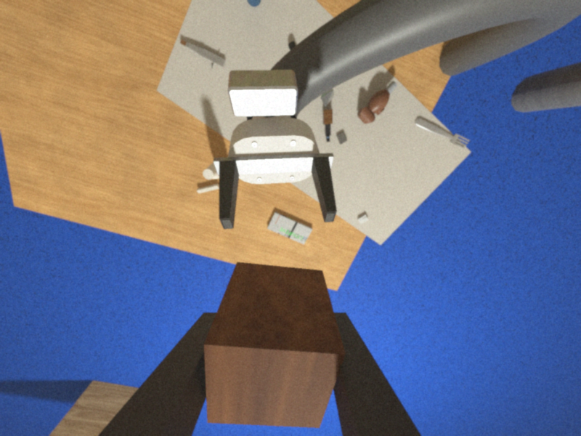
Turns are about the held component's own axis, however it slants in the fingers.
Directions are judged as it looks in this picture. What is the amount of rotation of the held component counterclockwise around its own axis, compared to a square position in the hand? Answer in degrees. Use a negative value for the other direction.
-7.6
